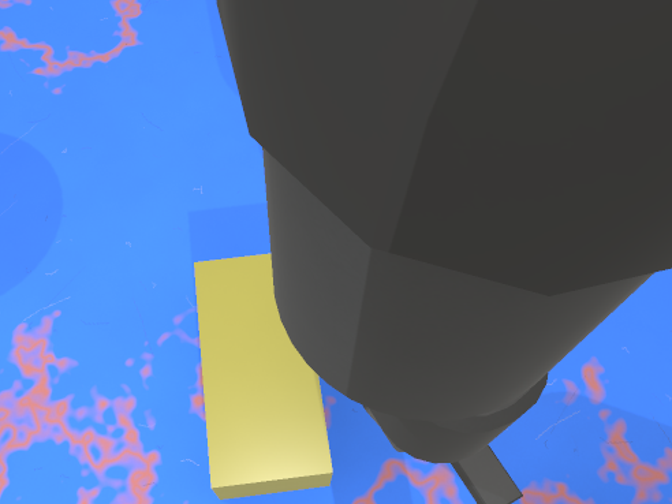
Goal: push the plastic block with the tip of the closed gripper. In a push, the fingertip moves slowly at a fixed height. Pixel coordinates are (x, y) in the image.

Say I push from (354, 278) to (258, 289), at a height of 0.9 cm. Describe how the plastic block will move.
It slides, and turns counterclockwise by about 25° (seen from above).
